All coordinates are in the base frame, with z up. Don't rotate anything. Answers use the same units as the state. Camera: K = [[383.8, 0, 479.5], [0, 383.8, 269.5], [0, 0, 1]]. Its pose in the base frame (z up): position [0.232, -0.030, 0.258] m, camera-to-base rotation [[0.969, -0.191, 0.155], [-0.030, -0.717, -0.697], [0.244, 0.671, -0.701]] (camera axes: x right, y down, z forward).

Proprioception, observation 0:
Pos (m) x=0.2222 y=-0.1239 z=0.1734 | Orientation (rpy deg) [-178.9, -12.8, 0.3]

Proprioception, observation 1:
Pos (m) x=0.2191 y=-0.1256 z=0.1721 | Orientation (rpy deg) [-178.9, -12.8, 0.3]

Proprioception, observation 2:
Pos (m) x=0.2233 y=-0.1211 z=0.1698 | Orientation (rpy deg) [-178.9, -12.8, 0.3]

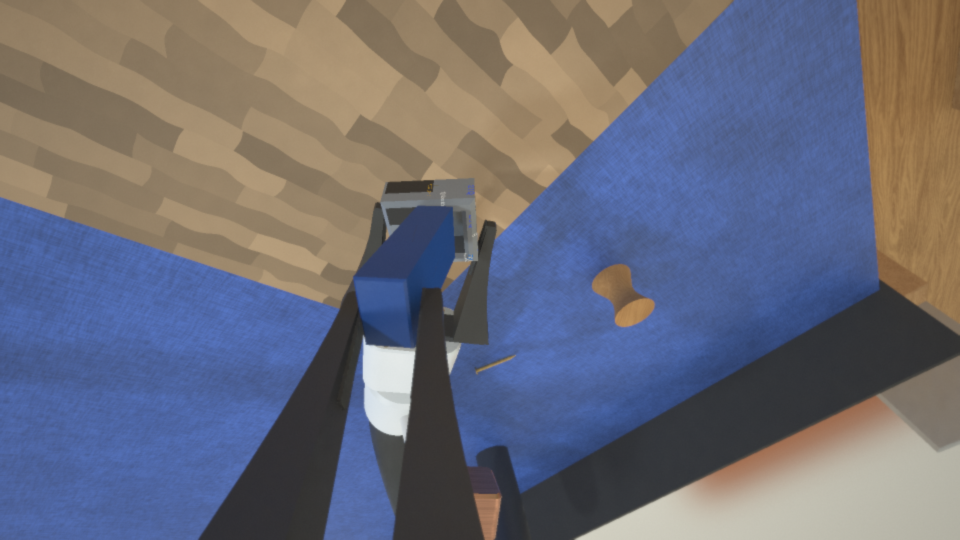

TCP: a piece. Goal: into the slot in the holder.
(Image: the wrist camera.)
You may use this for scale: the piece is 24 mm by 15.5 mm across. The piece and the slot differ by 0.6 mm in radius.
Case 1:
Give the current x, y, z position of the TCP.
x=0.2233 y=-0.1211 z=0.1698

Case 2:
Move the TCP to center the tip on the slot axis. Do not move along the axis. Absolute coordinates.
x=0.2261 y=-0.1283 z=0.1703

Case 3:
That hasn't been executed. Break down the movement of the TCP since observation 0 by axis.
x=0.0011 y=0.0028 z=-0.0036
